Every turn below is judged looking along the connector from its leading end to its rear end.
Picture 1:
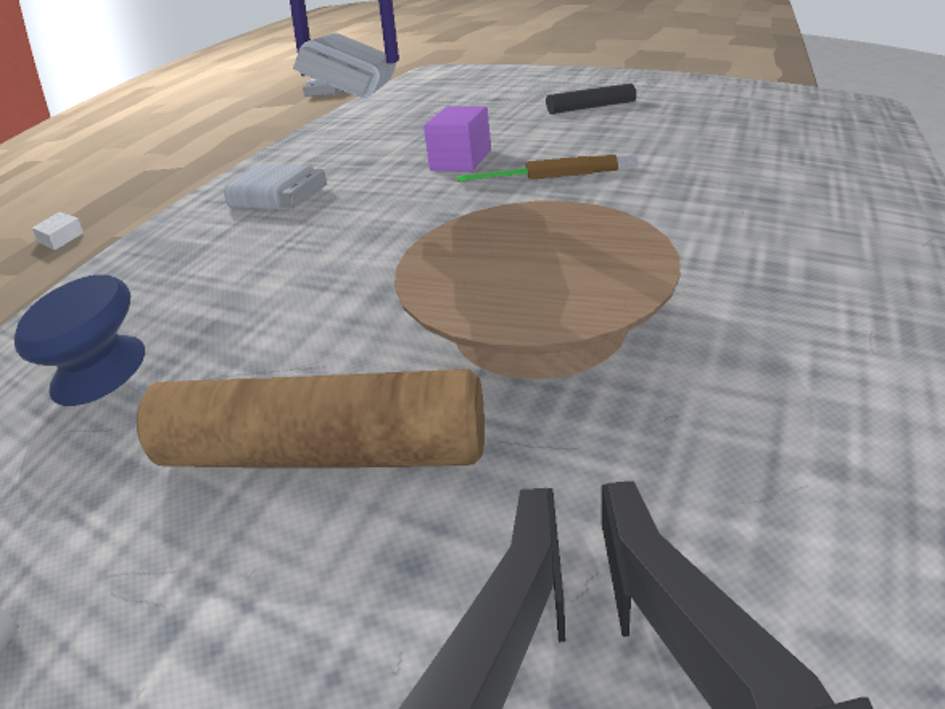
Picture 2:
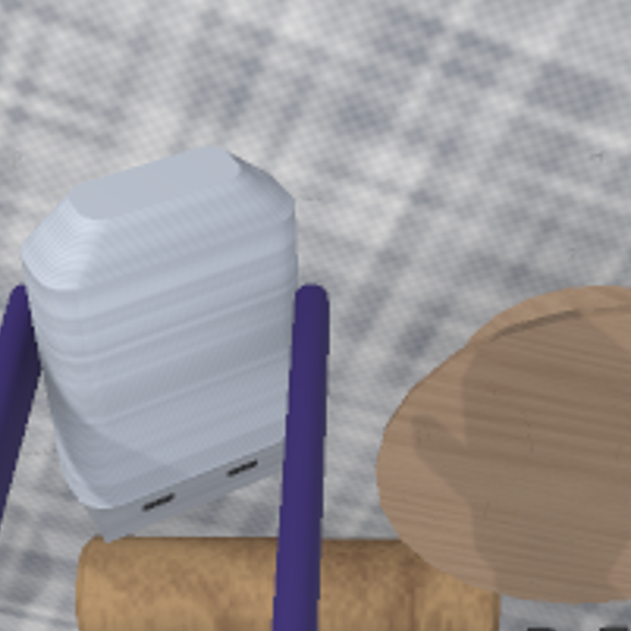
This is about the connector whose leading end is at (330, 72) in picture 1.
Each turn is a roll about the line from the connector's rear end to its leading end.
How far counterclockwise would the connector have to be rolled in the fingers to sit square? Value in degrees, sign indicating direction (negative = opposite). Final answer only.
+31
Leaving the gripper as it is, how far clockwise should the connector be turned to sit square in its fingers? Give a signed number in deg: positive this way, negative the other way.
-31
